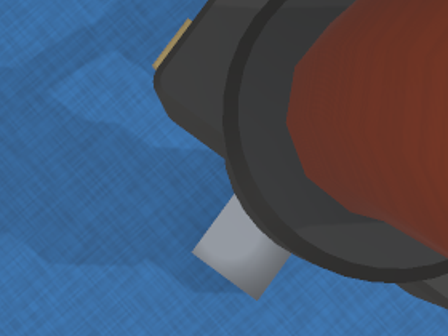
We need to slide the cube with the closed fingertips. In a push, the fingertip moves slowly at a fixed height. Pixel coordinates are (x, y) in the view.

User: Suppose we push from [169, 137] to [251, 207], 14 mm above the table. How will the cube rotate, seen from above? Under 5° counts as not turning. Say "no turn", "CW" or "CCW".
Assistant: CW
